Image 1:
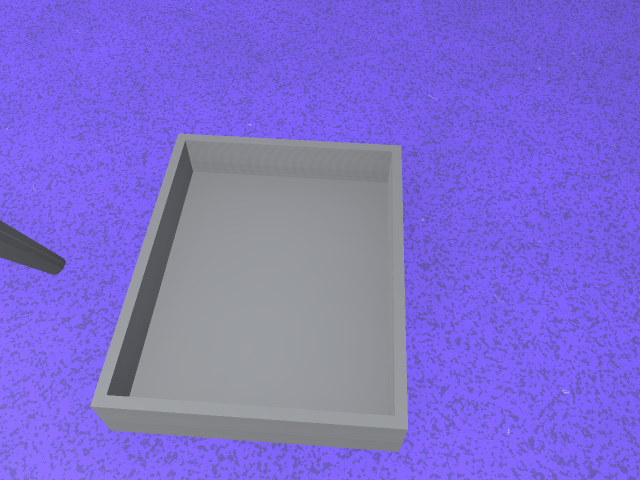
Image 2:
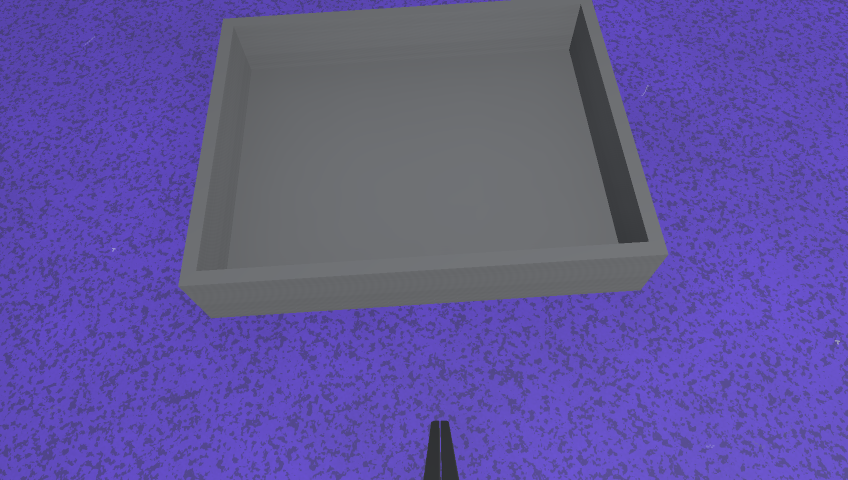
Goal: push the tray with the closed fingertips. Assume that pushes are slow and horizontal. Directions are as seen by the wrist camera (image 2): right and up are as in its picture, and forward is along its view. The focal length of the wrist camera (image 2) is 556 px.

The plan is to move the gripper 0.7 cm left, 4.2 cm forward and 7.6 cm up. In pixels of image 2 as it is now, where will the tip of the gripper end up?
(416, 152)

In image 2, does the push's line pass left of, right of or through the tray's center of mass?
Through it

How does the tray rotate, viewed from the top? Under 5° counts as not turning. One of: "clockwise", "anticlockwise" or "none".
none
